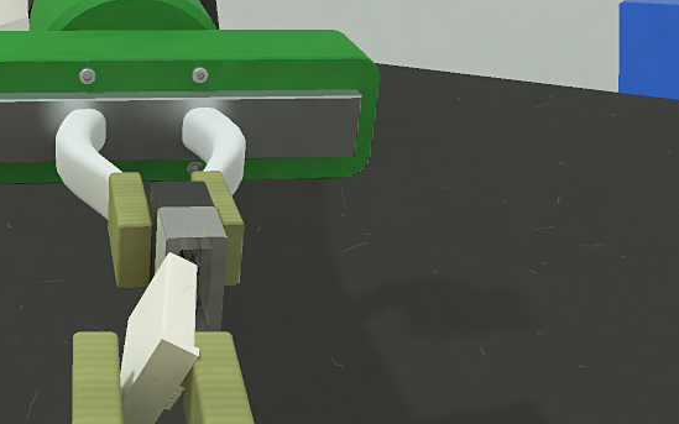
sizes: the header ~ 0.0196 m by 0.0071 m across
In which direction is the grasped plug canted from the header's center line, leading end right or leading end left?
Right

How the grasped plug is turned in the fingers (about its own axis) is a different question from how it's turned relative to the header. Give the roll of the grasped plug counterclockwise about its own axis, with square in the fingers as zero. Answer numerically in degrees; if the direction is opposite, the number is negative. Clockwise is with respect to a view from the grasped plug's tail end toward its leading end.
-24

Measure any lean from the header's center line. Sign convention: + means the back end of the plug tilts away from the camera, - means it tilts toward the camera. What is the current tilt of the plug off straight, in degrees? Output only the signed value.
-3

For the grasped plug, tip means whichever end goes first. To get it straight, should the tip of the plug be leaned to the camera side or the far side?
Lean it 3° to the camera side.

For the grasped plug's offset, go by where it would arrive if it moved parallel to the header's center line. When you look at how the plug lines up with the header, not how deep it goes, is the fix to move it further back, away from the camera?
Yes

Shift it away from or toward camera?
Away

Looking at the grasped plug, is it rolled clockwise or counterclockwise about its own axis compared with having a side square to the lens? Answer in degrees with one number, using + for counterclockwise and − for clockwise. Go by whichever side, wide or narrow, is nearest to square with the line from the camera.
-22

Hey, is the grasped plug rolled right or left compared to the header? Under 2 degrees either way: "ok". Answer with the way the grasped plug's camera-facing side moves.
Right

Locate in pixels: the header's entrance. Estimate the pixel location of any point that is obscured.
(193, 290)

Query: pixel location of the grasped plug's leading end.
(162, 293)

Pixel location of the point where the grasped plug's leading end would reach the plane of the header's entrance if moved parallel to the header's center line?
(160, 284)

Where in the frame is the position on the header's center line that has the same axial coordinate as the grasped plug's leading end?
(196, 299)

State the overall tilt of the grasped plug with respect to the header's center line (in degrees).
11

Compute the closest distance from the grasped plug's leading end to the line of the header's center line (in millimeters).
7
